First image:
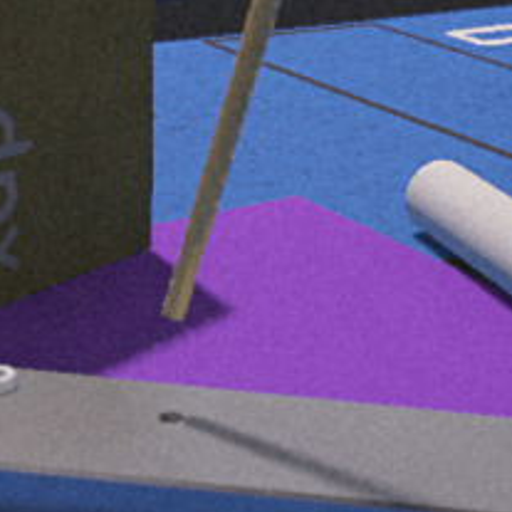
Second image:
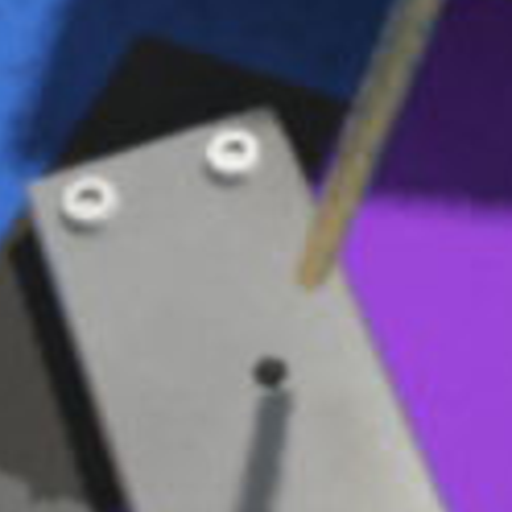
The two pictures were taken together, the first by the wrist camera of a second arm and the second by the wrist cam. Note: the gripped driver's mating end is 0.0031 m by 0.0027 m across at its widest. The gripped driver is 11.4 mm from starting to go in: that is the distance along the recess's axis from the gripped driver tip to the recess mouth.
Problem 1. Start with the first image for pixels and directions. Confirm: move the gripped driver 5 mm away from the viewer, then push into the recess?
No. That move goes the wrong way. Swing the gripped driver's top 15 degrees to the left and 7 degrees toward the viewer, pivoting on its leading end. Turn it 22 degrees anticlockwise, as seen from its top. Move the gripped driver 5 mm toward the viewer. Then guide it straight in.
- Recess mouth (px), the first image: (171, 417)
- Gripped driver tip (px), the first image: (172, 316)
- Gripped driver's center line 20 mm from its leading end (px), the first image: (218, 161)
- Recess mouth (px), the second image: (270, 372)
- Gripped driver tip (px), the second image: (309, 277)
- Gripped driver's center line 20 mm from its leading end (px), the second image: (348, 177)
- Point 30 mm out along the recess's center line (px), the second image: (230, 179)
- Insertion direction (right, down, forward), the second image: [0.01, 0.59, 0.80]
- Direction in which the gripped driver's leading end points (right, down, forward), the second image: [-0.23, 0.45, 0.86]
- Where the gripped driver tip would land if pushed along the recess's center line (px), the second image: (320, 344)
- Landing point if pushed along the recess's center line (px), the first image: (171, 398)
